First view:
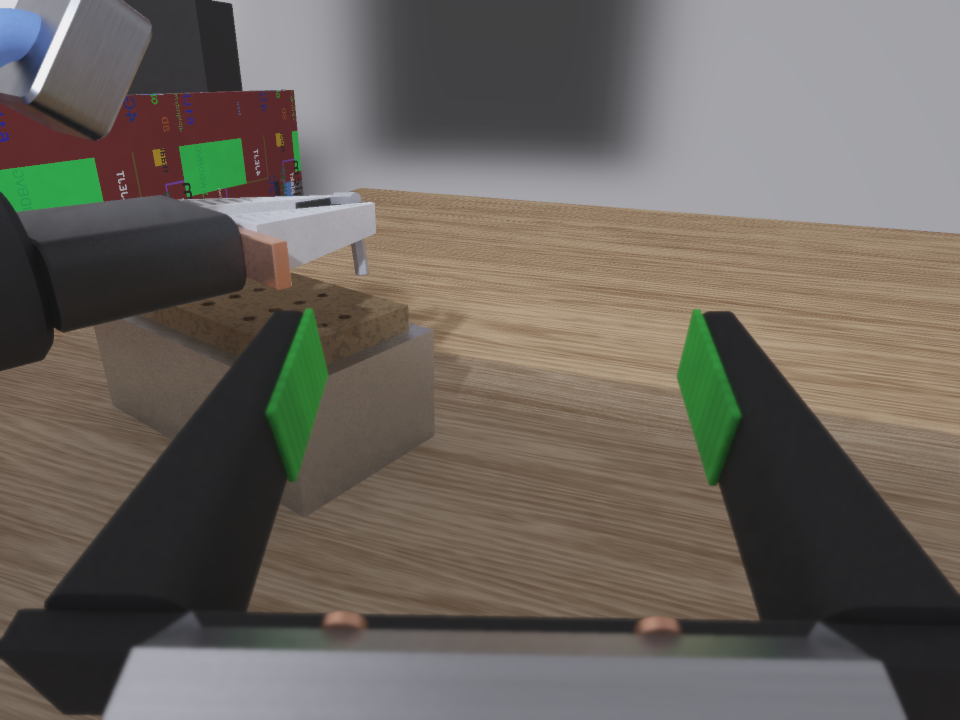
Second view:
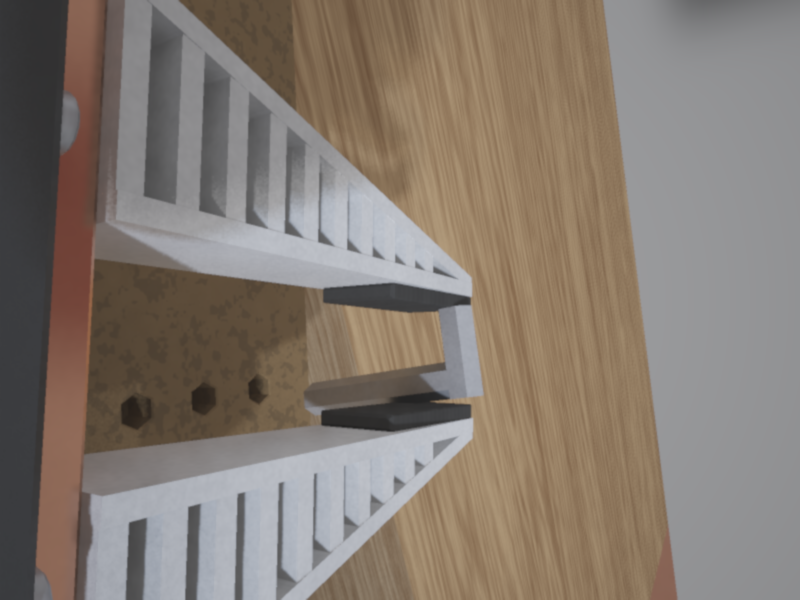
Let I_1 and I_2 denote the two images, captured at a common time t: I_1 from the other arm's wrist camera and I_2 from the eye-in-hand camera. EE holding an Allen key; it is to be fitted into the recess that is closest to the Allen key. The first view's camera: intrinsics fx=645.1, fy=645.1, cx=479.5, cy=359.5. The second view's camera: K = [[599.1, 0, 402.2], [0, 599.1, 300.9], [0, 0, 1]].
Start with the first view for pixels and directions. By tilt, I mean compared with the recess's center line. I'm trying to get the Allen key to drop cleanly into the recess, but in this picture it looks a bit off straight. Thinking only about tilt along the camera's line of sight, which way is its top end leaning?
Away from the camera

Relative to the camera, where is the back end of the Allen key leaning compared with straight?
Away from the camera

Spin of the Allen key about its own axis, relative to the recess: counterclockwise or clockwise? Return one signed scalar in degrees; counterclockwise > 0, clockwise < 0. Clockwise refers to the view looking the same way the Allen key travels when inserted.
-5

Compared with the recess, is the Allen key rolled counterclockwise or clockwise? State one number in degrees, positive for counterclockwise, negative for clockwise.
-5

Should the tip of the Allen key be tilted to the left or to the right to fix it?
The tip should be tilted to the left.

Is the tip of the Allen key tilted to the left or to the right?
The tip is tilted to the right.

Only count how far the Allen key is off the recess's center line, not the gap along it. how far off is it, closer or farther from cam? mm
closer, 2.8 mm

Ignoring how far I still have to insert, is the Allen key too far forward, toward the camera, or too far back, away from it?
It's too far forward.

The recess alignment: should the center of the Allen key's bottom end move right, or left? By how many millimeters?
right, 1.4 mm

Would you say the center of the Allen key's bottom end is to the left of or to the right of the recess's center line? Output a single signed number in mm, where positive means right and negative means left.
-1.4
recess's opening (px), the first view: x=367, y=308
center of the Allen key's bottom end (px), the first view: x=362, y=274
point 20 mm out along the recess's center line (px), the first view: x=365, y=268
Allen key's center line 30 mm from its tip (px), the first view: x=352, y=209
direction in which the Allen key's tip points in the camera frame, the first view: [0.09, 0.94, 0.32]
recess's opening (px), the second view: x=259, y=388
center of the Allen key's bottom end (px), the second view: x=312, y=399
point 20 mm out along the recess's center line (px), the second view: x=328, y=392
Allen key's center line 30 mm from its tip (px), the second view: x=440, y=381
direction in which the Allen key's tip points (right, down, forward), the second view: [-0.83, 0.19, 0.53]
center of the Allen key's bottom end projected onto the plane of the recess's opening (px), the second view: x=249, y=395
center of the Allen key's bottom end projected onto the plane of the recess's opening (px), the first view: x=364, y=310
